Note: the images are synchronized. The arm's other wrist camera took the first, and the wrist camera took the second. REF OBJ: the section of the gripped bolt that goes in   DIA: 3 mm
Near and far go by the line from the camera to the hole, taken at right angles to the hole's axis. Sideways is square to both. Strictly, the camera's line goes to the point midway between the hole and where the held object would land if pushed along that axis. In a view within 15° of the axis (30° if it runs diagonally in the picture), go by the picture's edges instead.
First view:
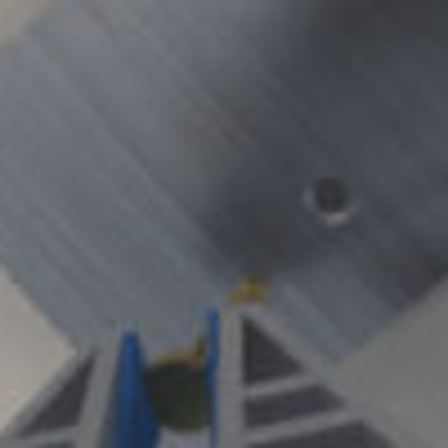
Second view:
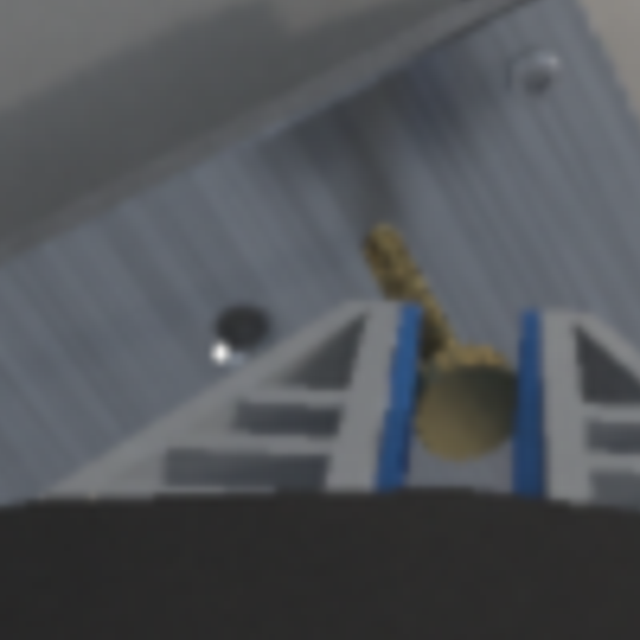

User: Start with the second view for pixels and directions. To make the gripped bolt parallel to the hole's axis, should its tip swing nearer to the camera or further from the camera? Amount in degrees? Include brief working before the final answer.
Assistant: Tip at [381, 244]
20 mm back along its center line: [460, 393]
If it were straight, that would be at [425, 406]
The difference has a component of 3.0 px nearer to the camera
At about 13.17 px/mm, that's 3.0 / 13.17 = 0.2 mm
Its back end leans asin(0.2 / 20) = 1° that way, so its tip points further from the camera
=> Nearer, 1 degree
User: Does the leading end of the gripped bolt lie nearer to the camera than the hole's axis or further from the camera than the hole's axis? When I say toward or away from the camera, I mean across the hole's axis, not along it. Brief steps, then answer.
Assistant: The second view: tip at [381, 244], hole at [242, 334]
The first view: tip at [254, 290], hole at [330, 198]
Let g be the gap along the axis, d the offset away from the second view's camera, and s the offset to the right in the second view
s ≈ 10.8 mm
In the second view it looks -4.6 mm out along the axis: 0.55 g + 0.84 d - 0.05 s = -4.6
In the first view it looks 11.6 mm out along the axis: 0.34 g - 0.61 d + 0.71 s = 11.6
Solving: g = 1.3 mm, d = -5.7 mm
=> Nearer
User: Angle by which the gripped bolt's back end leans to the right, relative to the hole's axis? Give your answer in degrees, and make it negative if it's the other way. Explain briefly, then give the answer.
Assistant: Tip at [381, 244]
20 mm back along its center line: [460, 393]
If it were straight, that would be at [425, 406]
The difference has a component of 36.9 px to the right
At about 16.14 px/mm, that's 36.9 / 16.14 = 2.3 mm
Its back end leans asin(2.3 / 20) = 7° that way, so its tip points to the left
=> 7
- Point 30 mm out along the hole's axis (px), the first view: [273, 315]
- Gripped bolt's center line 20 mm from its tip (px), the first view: [187, 385]
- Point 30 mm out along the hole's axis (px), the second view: [284, 611]
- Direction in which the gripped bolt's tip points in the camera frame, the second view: [-0.36, -0.37, 0.86]
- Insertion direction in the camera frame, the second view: [-0.25, -0.40, 0.88]
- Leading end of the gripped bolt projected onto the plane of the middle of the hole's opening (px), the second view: [378, 235]
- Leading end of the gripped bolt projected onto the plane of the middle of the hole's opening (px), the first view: [257, 286]
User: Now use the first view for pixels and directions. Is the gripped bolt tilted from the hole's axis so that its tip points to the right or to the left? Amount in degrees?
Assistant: Right, 4 degrees
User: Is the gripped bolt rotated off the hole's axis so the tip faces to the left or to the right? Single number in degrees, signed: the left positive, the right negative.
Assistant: -4
